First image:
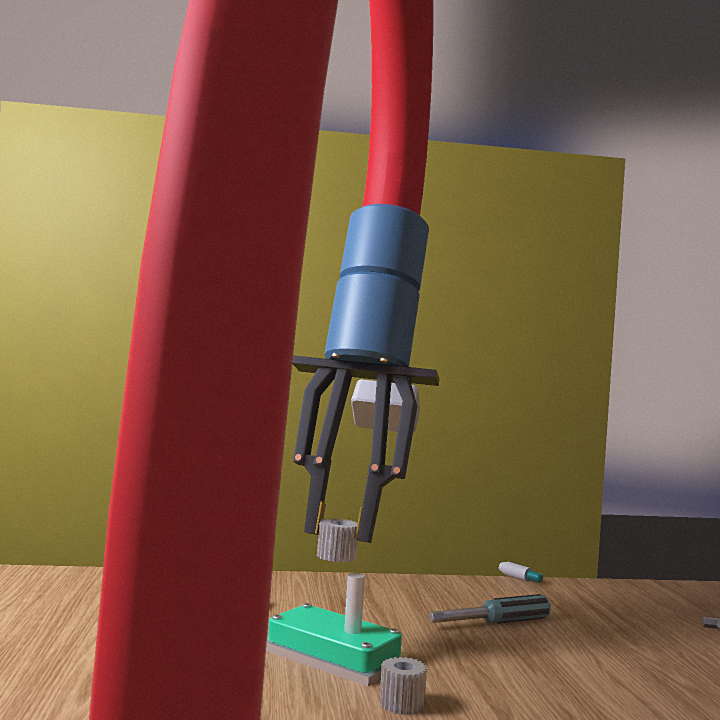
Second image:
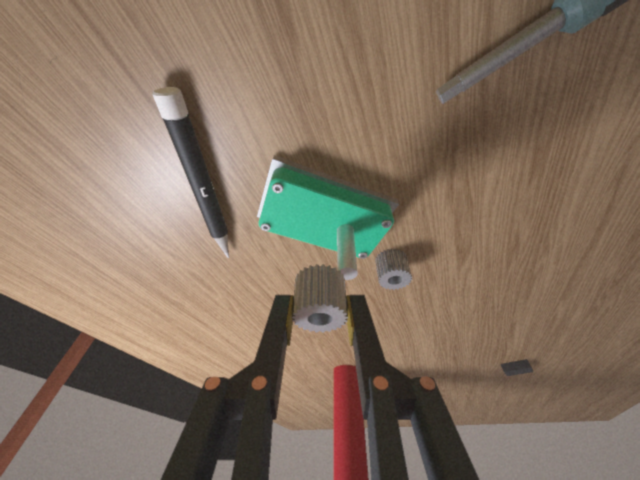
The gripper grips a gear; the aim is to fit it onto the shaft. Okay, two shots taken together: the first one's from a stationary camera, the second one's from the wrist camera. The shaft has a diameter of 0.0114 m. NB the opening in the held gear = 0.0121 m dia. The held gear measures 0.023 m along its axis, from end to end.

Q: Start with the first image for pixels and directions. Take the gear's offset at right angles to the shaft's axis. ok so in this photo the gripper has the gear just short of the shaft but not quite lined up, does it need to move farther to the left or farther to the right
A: farther to the right
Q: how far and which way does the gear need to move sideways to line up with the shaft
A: 14 mm right
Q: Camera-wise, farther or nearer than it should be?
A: Farther
